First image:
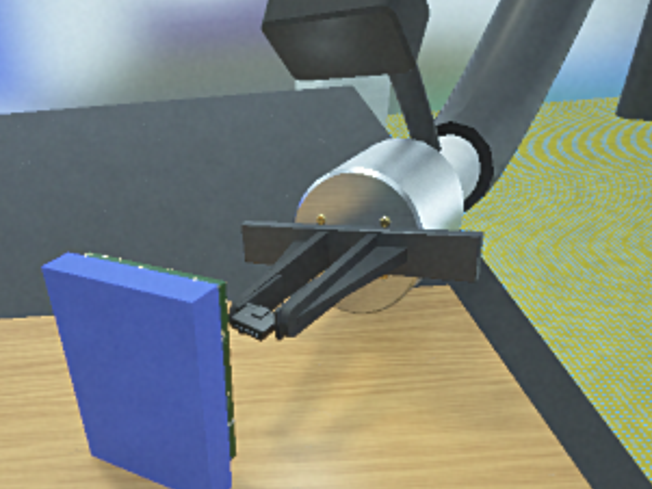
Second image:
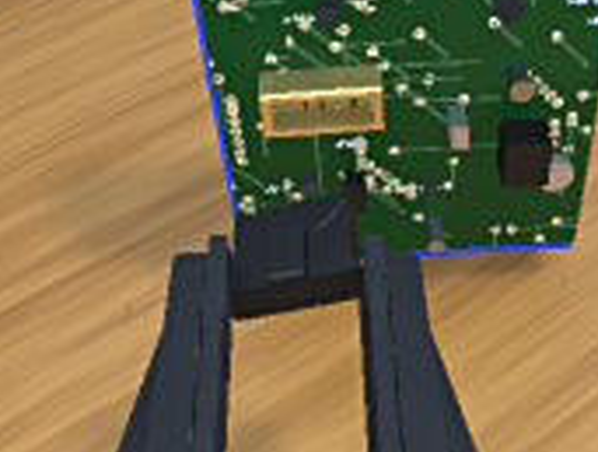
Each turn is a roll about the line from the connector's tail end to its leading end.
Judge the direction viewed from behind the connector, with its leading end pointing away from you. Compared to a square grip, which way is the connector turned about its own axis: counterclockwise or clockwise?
counterclockwise
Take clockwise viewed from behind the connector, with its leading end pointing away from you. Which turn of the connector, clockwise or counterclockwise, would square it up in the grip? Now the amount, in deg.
clockwise, 16°
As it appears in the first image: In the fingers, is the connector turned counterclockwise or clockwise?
clockwise
